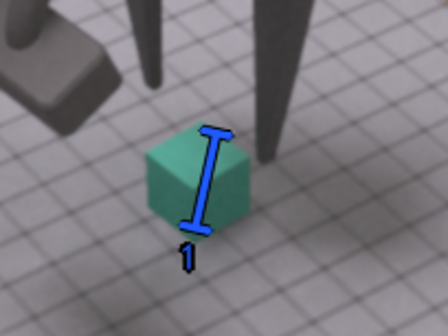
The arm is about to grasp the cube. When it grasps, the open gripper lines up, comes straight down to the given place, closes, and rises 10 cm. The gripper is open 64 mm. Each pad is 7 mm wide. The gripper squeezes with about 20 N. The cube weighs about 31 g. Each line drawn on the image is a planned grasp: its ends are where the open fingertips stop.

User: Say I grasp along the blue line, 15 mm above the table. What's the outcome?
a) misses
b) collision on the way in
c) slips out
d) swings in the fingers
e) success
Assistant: e
